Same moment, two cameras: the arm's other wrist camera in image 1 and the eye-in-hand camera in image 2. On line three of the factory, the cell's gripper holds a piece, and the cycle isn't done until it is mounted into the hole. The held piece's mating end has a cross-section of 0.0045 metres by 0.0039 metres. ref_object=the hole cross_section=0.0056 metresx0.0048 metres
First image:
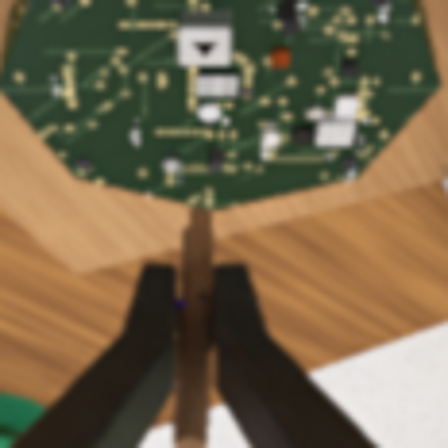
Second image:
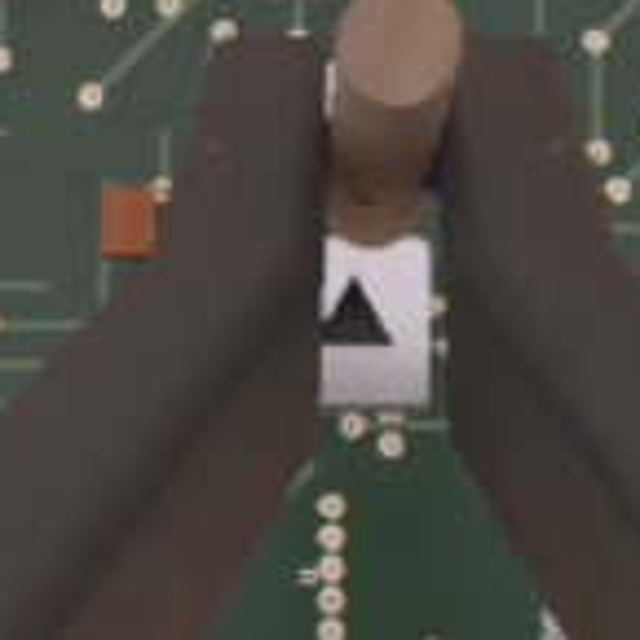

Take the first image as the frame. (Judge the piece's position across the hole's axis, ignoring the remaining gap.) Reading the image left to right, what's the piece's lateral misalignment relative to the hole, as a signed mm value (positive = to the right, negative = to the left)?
-1.4 mm
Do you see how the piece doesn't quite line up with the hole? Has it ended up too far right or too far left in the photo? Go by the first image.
It's ended up too far left.
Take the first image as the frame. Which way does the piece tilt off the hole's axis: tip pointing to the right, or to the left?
Right
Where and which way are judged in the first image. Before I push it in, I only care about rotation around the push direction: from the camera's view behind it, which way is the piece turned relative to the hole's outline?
Clockwise
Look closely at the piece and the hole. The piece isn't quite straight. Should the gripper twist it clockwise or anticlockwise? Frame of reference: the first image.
anticlockwise
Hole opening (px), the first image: (204, 47)
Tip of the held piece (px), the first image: (199, 211)
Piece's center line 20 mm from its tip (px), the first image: (195, 304)
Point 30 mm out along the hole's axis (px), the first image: (206, 155)
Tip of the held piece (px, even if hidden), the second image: (370, 212)
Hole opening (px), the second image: (353, 320)
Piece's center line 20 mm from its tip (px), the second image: (381, 146)
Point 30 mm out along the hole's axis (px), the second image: (349, 252)
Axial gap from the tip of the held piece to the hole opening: 43.3 mm
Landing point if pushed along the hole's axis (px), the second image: (372, 317)
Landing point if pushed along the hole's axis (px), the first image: (198, 47)
